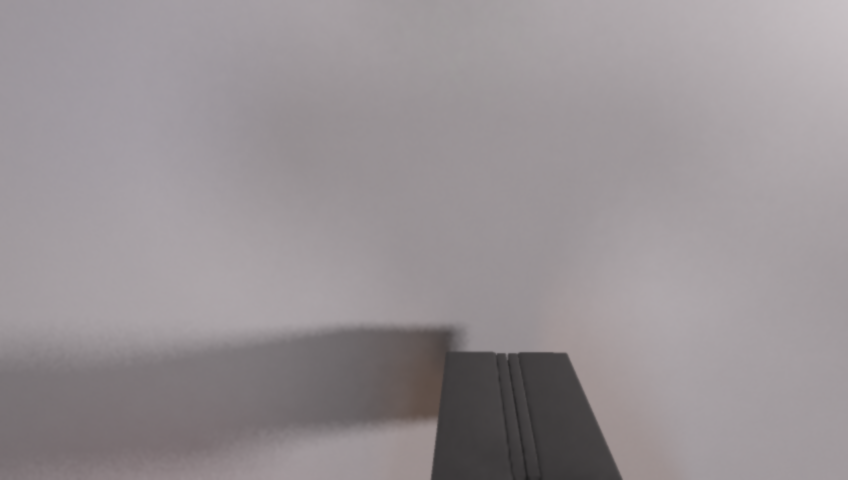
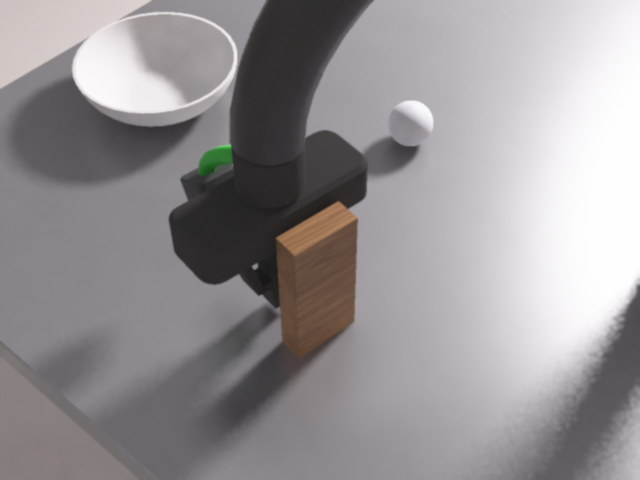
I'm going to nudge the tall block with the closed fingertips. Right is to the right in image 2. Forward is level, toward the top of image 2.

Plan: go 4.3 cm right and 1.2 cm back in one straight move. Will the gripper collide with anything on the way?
Yes.
